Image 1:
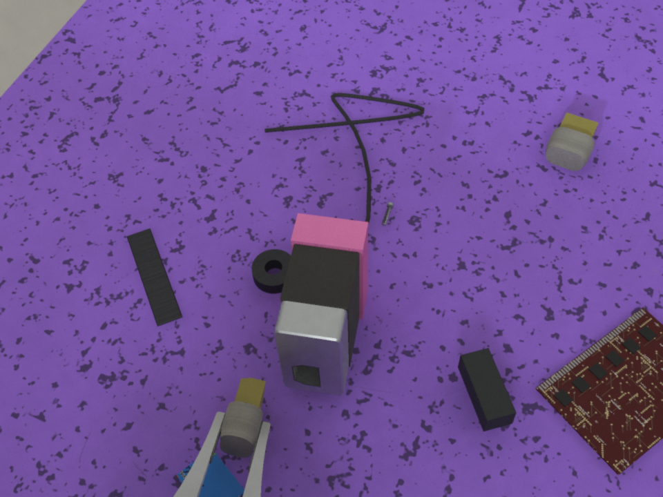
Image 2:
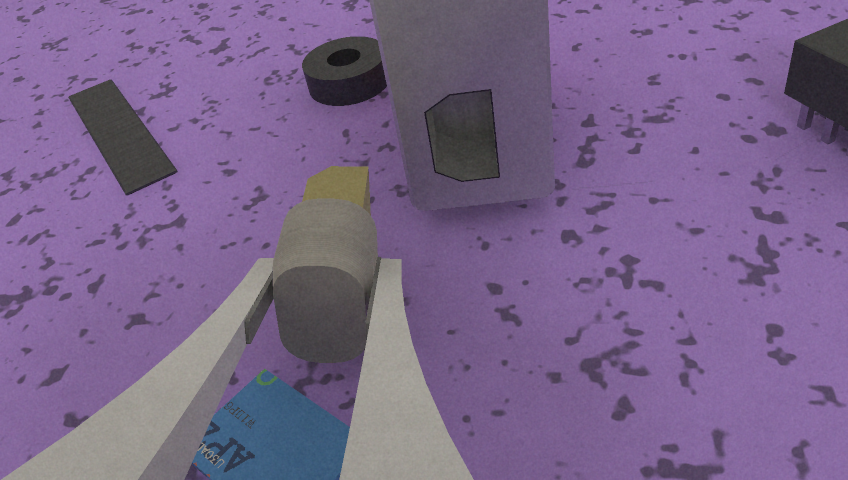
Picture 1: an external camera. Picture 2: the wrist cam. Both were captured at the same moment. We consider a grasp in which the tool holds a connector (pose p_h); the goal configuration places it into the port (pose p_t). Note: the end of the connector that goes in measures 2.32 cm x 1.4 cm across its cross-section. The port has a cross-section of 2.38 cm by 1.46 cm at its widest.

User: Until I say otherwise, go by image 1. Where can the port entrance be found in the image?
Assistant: (306, 375)
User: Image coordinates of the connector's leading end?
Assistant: (252, 387)
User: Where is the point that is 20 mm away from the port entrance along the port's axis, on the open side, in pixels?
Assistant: (299, 408)
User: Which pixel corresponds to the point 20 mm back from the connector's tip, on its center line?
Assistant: (243, 419)
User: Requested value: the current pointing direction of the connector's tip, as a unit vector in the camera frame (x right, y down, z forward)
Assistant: [0.19, -0.77, 0.61]
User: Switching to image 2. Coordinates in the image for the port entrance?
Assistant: (462, 139)
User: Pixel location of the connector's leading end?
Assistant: (340, 207)
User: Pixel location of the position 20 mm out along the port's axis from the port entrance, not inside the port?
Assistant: (466, 194)
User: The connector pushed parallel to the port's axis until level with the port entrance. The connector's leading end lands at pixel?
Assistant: (343, 185)
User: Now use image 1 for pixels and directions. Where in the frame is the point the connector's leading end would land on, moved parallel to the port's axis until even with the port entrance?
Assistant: (255, 374)
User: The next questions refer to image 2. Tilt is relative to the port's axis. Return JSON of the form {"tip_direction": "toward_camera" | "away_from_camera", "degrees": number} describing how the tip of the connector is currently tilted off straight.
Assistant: {"tip_direction": "away_from_camera", "degrees": 4}
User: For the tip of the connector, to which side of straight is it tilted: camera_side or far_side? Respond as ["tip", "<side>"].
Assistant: ["tip", "far_side"]
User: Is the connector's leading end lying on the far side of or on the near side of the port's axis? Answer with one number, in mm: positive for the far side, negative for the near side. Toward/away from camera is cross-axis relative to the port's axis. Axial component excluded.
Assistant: 15.1
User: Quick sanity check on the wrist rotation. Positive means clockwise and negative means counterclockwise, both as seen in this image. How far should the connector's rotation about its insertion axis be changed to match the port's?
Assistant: -9°
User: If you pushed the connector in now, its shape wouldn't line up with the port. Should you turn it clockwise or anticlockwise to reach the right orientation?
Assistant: Turn it anticlockwise.
